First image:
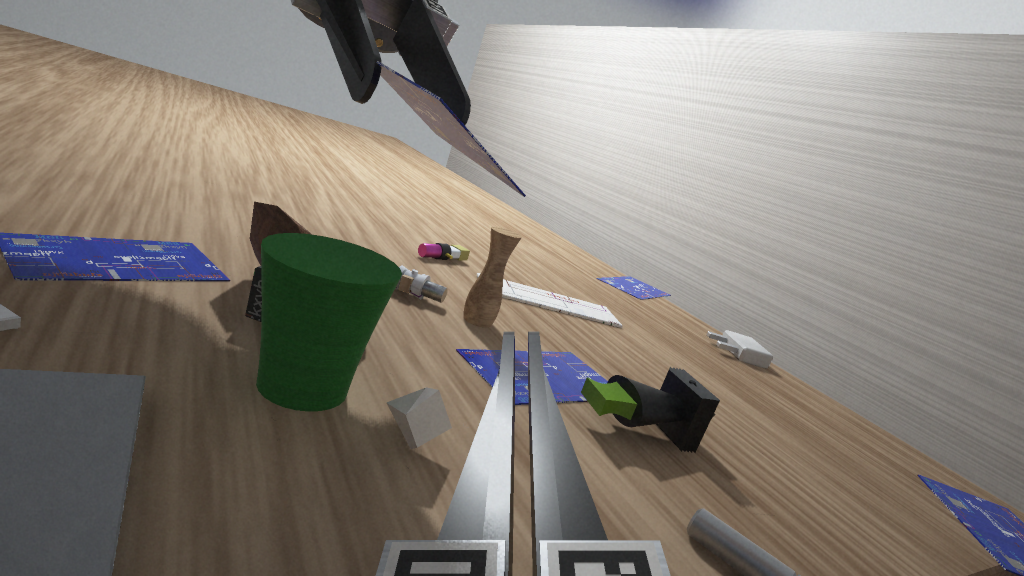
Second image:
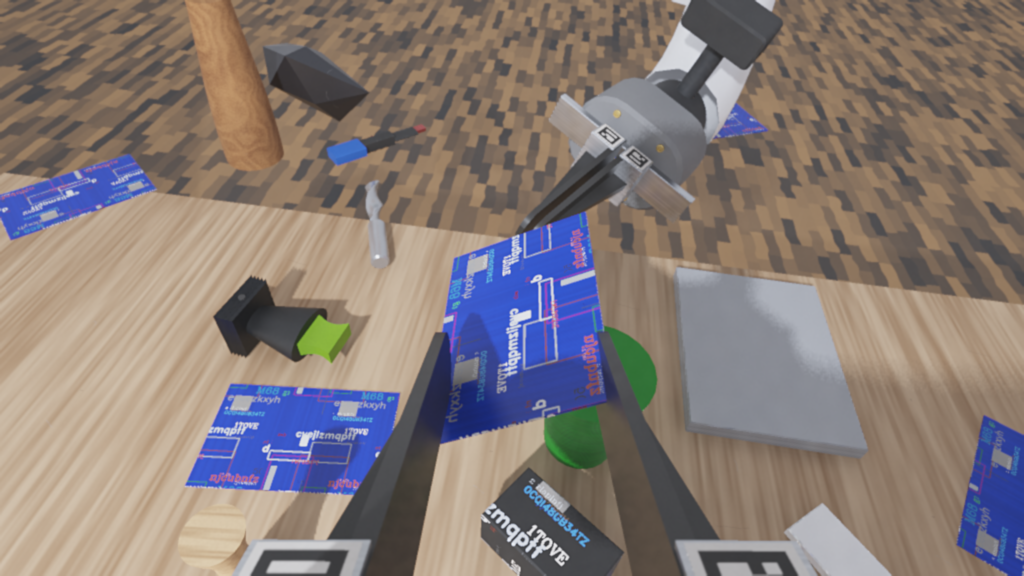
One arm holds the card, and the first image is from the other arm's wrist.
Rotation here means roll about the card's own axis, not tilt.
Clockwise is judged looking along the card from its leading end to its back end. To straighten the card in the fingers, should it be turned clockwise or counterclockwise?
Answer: Counterclockwise
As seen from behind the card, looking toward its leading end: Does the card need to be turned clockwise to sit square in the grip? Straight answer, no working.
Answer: Yes
